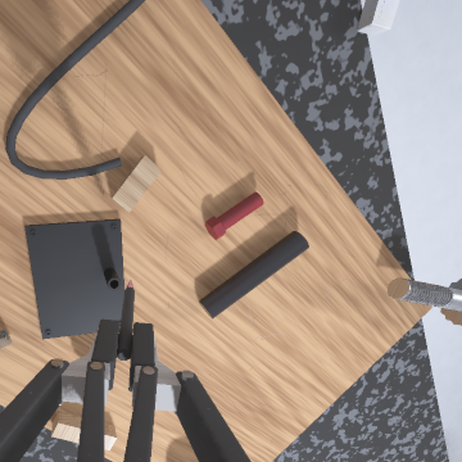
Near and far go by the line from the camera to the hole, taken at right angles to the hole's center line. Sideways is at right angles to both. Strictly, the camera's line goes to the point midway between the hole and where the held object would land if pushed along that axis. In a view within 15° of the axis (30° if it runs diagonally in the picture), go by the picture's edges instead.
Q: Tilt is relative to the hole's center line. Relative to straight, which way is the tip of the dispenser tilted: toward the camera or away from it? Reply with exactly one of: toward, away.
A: toward

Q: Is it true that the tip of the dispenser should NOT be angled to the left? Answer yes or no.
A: no

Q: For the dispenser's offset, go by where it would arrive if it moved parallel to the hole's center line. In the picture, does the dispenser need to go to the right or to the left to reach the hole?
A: It needs to go to the left.
